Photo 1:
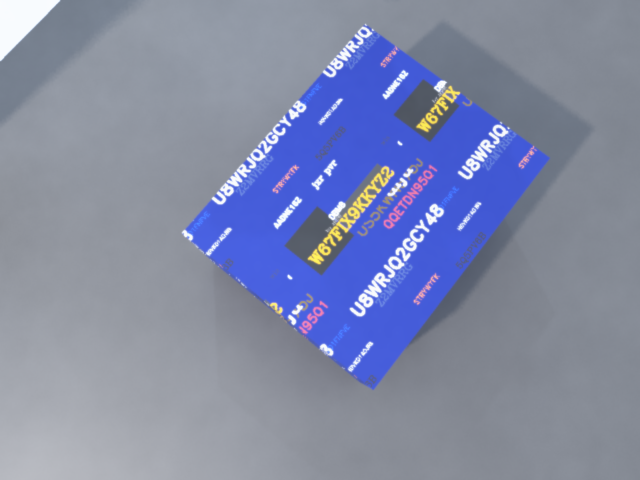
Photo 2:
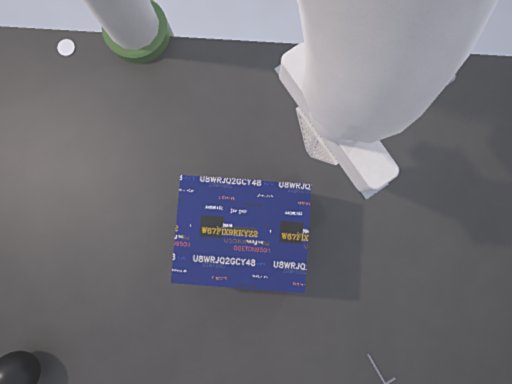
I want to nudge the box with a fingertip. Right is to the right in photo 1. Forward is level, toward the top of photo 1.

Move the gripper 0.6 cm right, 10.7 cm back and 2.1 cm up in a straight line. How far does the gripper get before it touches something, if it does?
All the way
